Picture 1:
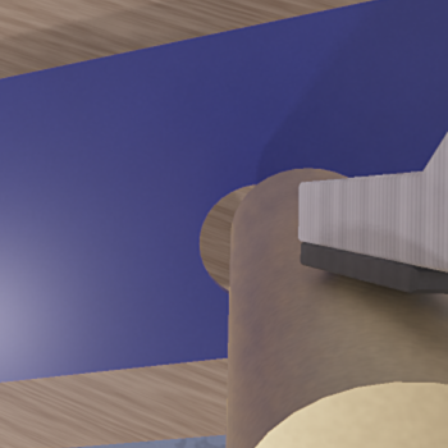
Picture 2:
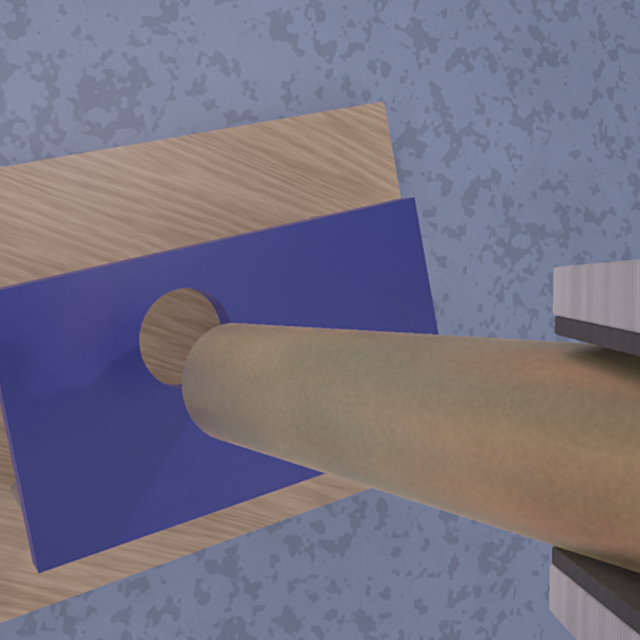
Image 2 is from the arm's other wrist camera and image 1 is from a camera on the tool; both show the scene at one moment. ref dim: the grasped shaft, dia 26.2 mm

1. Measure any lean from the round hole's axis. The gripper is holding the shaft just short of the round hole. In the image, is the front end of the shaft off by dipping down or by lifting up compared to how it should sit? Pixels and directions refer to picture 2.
down
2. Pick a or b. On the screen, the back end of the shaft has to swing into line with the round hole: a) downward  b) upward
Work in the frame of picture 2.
a
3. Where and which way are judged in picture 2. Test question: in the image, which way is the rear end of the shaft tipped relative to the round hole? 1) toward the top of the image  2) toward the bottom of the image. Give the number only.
1
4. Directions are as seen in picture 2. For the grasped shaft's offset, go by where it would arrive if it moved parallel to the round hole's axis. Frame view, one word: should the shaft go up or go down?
up
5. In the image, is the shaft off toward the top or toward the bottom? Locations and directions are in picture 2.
Bottom
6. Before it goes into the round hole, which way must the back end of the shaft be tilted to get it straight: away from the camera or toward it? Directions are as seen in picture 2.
The back end must be tilted 4° toward the camera.
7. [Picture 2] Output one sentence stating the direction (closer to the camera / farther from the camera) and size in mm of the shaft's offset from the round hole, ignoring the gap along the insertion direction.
The shaft is 1 mm closer to the camera.
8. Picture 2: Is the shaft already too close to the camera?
Yes
